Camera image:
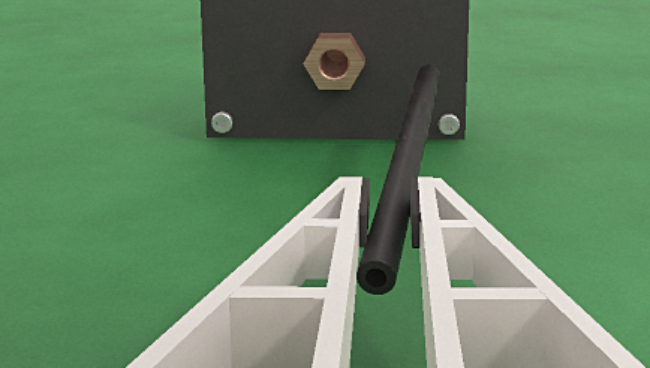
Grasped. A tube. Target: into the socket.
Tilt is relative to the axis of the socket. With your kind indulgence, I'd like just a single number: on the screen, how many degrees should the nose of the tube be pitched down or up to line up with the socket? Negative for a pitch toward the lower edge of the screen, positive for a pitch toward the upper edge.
-3.3°

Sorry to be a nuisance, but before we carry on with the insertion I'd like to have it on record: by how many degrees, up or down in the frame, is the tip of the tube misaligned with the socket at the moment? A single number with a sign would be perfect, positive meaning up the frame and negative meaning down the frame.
+3.3°

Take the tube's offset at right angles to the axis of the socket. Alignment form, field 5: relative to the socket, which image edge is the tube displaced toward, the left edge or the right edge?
Right edge

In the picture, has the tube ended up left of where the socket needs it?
No

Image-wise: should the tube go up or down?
Up

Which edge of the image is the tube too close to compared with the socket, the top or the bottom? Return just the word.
bottom

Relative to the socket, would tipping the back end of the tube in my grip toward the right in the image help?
Yes

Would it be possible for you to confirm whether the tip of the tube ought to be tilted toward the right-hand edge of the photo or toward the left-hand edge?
It ought to be tilted toward the left-hand edge.
